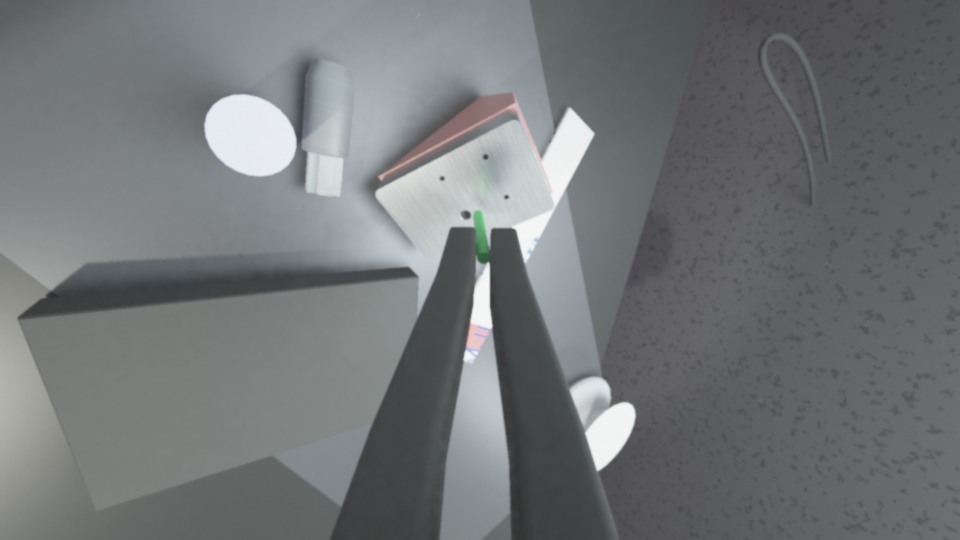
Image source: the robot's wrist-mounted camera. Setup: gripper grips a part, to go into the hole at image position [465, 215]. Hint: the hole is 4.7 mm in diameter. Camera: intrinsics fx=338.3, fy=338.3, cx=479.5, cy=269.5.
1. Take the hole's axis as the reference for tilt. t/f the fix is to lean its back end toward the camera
false
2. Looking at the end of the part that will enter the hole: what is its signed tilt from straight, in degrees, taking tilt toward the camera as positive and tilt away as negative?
-7°
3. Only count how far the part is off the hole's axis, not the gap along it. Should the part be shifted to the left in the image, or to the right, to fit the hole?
It should be shifted to the left.
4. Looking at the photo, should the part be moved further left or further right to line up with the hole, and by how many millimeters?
Further left, 5.2 mm
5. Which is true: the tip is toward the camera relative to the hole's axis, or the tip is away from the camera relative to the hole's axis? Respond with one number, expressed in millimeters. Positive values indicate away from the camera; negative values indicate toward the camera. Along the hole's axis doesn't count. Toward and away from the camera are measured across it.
-4.4
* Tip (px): (478,214)
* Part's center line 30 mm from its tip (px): (483,253)
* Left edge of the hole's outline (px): (460,215)
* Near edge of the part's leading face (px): (478,209)
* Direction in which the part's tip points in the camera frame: [-0.06, -0.56, 0.83]
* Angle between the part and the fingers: 11°
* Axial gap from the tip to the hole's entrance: 6.0 mm
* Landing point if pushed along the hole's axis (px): (478,207)
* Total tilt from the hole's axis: 8°
